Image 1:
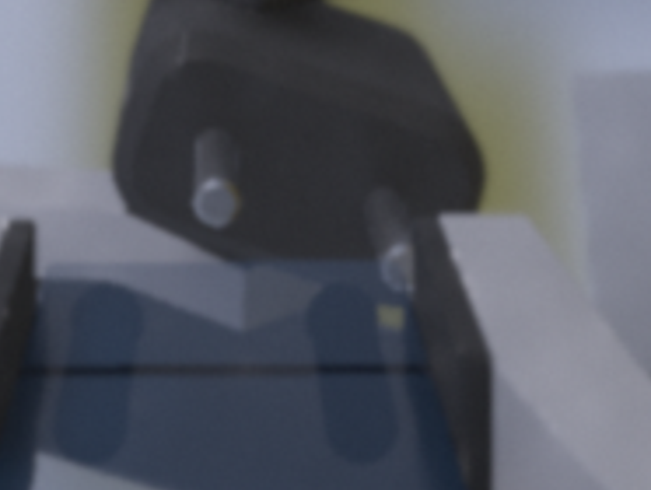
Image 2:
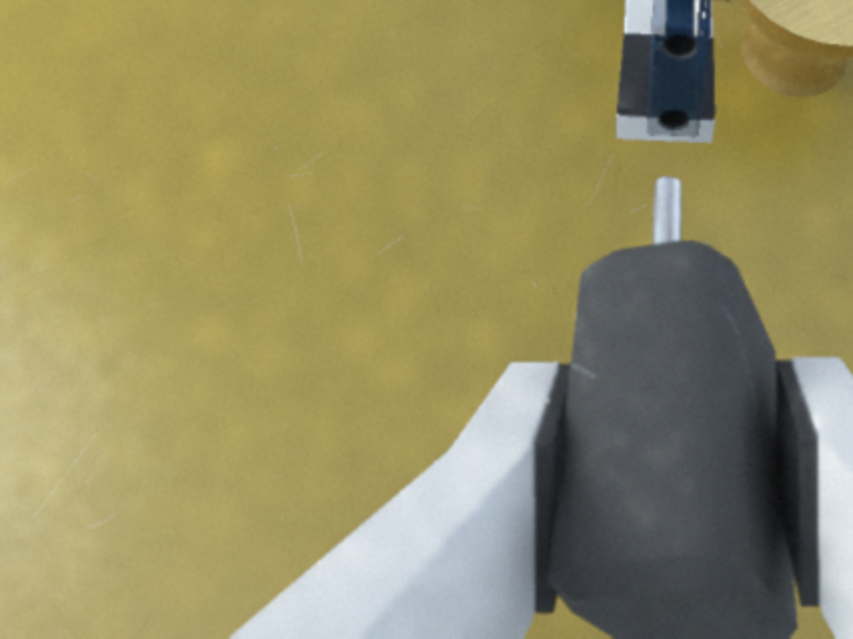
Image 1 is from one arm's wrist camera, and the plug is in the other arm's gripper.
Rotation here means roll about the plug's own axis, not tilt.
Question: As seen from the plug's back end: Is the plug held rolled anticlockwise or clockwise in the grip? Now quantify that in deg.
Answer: anticlockwise, 16°

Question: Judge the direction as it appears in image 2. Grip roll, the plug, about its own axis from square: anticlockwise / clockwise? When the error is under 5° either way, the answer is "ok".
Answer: anticlockwise

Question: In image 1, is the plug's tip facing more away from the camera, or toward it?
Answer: toward

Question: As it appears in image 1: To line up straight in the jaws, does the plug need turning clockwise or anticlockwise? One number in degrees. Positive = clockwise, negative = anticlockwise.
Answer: -16
